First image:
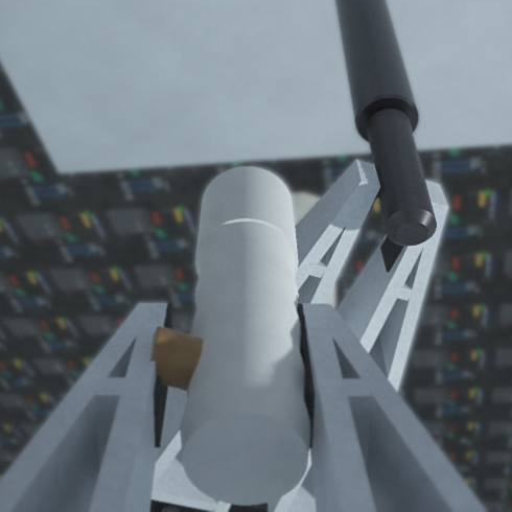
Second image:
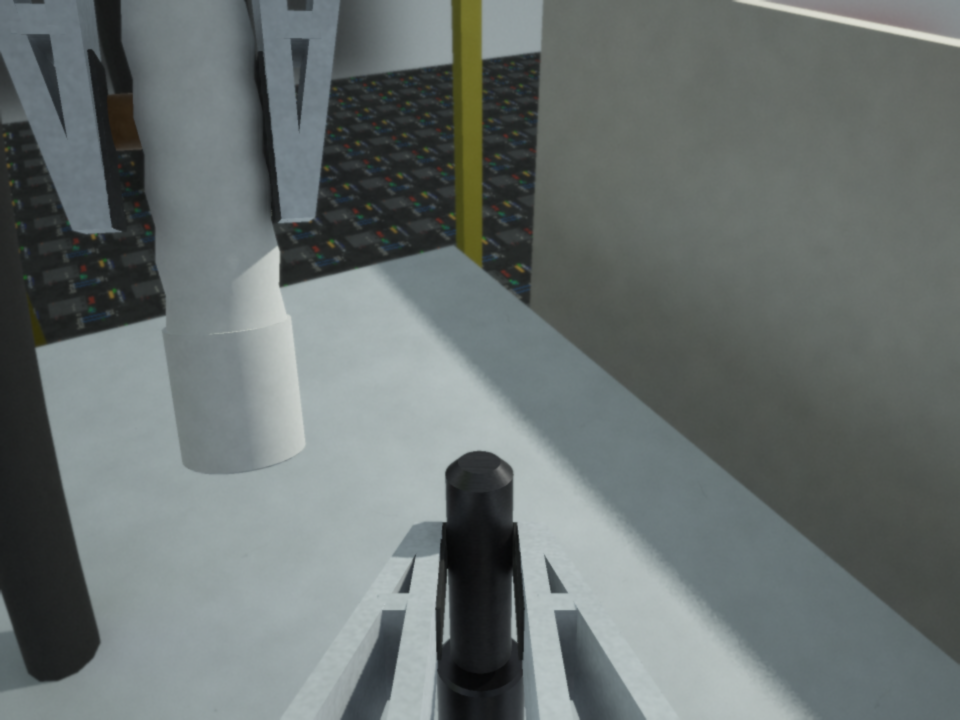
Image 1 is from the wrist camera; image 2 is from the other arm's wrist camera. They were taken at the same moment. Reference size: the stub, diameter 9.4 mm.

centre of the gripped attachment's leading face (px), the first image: [247, 205]
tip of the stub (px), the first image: [412, 234]
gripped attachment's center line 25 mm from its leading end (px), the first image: [246, 293]
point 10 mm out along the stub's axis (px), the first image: [421, 274]
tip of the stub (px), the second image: [479, 461]
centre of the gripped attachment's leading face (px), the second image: [245, 453]
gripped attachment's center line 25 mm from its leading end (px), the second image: [219, 262]
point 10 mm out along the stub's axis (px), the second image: [478, 395]
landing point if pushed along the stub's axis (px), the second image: [248, 470]
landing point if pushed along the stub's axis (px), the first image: [247, 195]

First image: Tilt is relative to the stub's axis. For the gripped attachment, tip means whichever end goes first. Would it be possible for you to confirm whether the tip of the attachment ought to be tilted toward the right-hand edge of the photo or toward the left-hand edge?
It ought to be tilted toward the right-hand edge.

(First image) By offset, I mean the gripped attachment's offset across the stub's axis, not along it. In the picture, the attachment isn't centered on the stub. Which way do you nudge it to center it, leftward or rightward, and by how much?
Rightward, 28.2 mm

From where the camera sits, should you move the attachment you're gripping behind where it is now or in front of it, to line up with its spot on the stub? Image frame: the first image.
Behind

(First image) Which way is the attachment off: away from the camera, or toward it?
toward

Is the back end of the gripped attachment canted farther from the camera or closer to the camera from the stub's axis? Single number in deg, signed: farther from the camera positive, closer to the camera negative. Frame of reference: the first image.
-11

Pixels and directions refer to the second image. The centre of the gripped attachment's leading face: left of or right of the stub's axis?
left

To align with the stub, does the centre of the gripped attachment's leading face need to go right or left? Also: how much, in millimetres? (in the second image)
30.6 mm right
